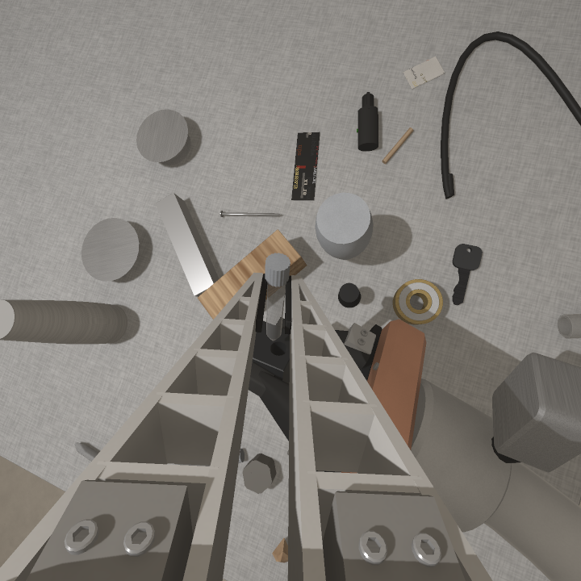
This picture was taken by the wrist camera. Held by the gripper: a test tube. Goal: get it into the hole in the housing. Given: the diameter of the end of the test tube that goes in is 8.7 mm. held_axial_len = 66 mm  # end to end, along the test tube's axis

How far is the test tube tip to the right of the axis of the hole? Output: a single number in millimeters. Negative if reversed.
-3.7
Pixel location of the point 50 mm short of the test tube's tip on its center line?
(276, 285)
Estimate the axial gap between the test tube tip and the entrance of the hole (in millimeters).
7.7 mm
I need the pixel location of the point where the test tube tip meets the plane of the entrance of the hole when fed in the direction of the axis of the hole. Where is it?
(272, 347)
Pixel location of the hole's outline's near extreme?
(278, 355)
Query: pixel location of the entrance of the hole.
(278, 348)
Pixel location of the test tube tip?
(273, 339)
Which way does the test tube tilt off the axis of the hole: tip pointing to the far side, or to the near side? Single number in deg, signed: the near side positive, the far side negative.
-8
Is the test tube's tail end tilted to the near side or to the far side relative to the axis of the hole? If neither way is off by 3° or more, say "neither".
Near side
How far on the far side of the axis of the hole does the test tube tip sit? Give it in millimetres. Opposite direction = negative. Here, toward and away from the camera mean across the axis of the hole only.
+0.5
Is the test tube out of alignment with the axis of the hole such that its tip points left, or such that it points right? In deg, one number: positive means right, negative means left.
0
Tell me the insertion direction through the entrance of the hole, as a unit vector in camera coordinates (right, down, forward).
[-0.08, 0.73, 0.68]
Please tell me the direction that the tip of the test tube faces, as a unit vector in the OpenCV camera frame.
[-0.07, 0.62, 0.78]
